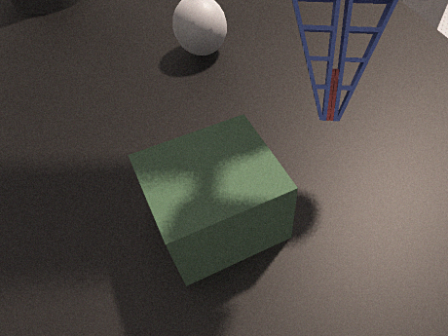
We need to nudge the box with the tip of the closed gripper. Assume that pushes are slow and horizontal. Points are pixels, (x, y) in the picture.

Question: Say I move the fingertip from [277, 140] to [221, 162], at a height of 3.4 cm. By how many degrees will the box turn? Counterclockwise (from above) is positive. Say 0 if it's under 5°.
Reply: 22
